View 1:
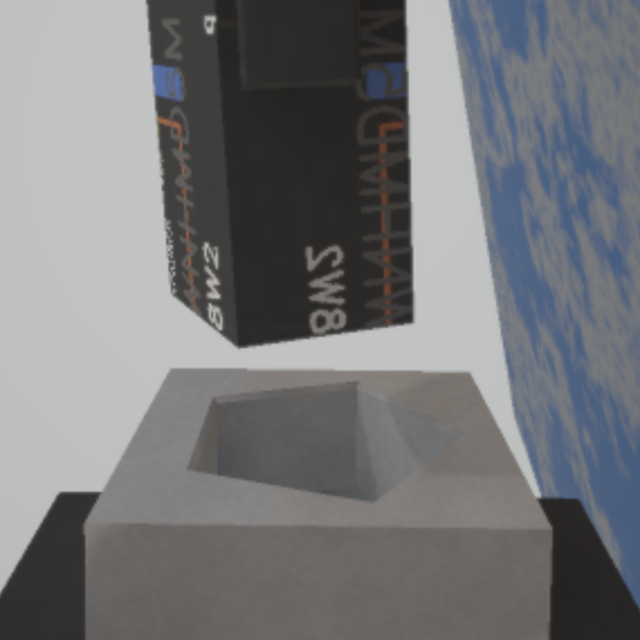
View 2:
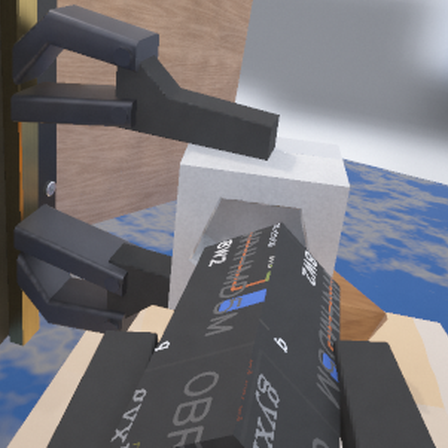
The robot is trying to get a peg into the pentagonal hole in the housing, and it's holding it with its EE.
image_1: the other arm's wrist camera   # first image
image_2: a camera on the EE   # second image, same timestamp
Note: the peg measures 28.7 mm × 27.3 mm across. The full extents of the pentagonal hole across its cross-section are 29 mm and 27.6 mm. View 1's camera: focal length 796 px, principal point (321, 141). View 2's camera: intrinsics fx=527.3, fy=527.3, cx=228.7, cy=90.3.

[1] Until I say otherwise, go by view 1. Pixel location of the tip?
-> (302, 292)

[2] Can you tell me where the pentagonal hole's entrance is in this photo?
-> (319, 430)

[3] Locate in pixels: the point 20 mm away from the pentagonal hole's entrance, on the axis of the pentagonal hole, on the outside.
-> (321, 250)

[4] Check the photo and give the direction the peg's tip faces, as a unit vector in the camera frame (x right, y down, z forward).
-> [0.05, 0.98, 0.18]

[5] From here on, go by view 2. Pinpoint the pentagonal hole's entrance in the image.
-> (253, 251)

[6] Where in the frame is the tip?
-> (266, 285)

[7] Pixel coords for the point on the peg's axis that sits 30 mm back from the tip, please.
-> (240, 398)

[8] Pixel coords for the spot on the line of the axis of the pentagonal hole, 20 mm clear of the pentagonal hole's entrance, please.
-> (249, 310)

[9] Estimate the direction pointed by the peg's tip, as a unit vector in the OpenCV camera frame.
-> [0.20, -0.23, 0.95]

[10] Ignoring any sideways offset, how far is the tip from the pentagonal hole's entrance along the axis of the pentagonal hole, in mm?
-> 14.6 mm

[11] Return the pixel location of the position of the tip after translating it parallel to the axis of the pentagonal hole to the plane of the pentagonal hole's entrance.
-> (267, 245)

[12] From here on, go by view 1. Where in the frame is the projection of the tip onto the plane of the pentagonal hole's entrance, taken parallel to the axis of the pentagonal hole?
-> (301, 418)

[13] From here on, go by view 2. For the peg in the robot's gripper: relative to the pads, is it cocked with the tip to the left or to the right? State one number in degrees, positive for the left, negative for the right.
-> -9

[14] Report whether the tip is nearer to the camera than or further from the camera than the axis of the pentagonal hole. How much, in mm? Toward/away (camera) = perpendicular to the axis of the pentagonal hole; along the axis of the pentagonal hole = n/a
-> nearer, 1.9 mm

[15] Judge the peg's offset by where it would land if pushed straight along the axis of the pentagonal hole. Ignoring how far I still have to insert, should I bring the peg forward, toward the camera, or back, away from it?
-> I should bring it back.

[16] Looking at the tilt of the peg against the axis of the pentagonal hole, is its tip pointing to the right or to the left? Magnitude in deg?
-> right, 7°

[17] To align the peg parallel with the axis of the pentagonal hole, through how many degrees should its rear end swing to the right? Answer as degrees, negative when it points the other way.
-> 7

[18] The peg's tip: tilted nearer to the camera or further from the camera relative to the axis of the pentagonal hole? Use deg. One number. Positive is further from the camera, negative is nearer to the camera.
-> 4

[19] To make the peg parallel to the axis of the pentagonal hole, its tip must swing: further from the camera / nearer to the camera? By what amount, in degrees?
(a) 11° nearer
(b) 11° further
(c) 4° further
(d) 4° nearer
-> d

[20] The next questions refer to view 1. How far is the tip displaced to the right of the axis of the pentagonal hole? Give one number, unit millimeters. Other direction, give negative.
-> -2.1
